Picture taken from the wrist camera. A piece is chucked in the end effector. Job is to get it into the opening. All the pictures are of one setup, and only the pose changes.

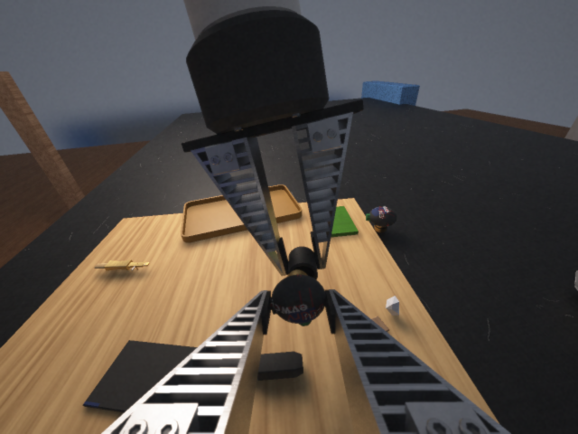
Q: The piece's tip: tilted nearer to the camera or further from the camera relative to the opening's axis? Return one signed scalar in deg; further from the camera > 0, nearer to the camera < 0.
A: 0
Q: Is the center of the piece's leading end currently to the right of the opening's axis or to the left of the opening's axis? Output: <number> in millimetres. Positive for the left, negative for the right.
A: +4
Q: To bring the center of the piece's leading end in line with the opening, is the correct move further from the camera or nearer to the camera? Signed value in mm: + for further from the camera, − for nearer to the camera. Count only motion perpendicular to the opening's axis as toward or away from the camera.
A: +1
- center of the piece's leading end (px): (297, 277)

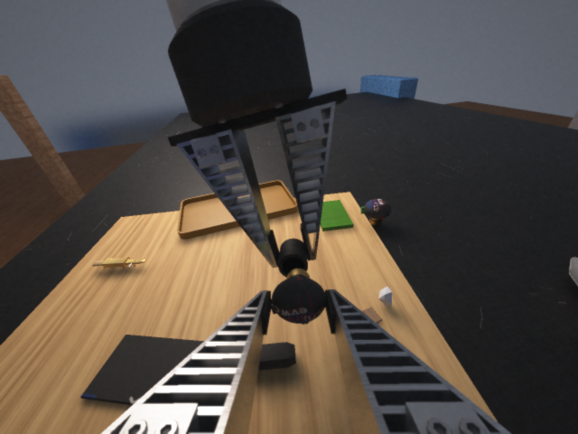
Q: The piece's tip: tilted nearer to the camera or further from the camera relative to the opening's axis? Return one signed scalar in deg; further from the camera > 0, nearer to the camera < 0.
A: -7
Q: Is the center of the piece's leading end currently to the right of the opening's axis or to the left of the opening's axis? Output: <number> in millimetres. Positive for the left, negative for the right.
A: -4
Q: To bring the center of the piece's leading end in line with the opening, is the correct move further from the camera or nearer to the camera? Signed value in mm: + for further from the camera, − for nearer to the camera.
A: -2
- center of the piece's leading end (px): (298, 275)

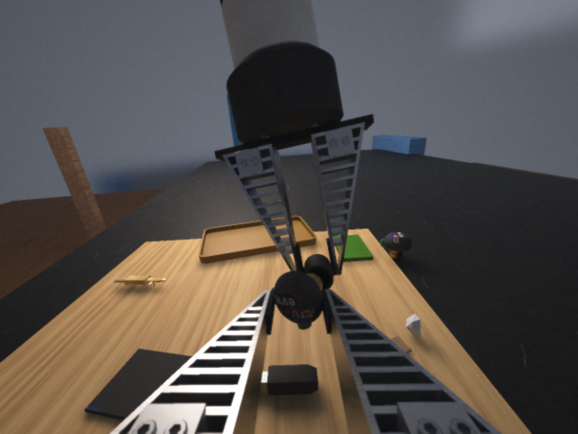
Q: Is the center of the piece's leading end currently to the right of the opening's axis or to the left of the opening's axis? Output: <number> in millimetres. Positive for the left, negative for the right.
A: +3
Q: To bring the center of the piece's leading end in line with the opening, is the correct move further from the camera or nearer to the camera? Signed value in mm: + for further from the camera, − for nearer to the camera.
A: +1
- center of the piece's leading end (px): (314, 282)

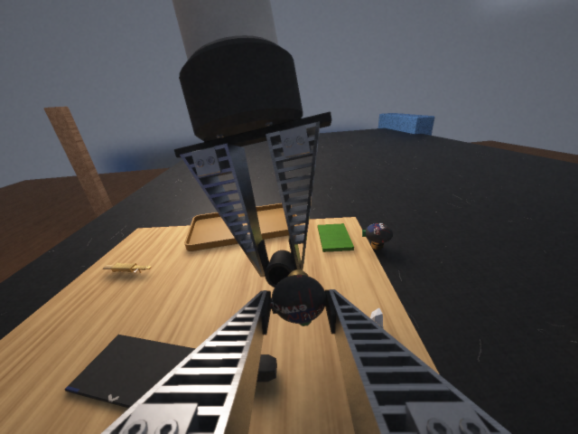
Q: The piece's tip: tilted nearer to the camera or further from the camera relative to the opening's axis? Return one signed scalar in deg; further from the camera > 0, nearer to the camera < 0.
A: -6
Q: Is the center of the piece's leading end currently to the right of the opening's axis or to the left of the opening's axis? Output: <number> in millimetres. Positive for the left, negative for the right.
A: -14
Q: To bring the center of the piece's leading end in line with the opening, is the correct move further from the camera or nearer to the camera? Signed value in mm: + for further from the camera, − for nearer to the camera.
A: +7
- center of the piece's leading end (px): (298, 277)

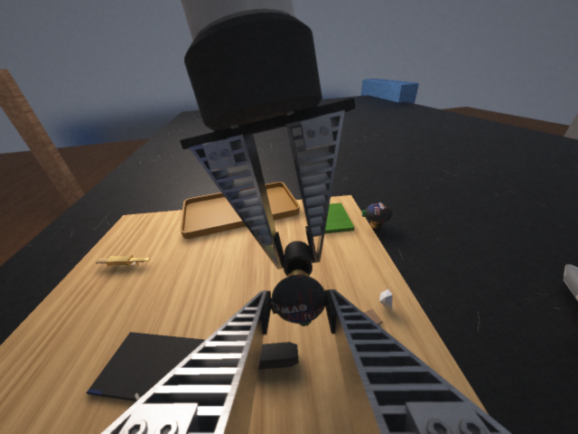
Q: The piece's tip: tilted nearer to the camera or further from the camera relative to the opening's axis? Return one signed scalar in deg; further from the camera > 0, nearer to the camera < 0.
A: 0
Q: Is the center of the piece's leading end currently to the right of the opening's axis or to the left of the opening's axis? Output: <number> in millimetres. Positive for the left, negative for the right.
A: 0
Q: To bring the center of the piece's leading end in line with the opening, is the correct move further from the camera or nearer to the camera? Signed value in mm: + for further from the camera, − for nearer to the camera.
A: 0
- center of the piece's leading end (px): (298, 277)

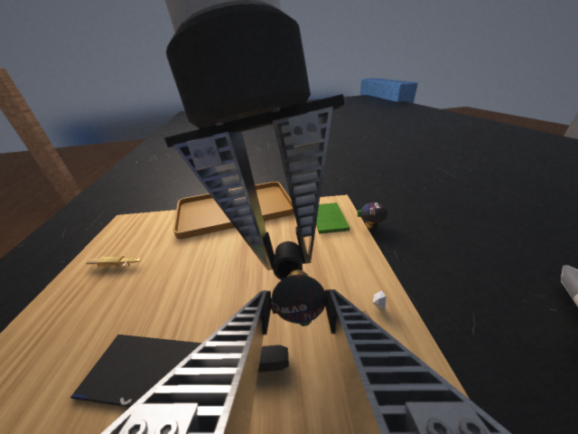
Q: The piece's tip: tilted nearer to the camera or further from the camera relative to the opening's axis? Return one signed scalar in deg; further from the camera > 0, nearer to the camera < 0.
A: 0
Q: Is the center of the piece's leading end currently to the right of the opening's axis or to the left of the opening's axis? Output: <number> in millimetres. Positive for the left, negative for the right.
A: -8
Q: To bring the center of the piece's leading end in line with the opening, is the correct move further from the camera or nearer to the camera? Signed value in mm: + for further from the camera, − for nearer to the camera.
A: -2
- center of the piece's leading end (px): (298, 277)
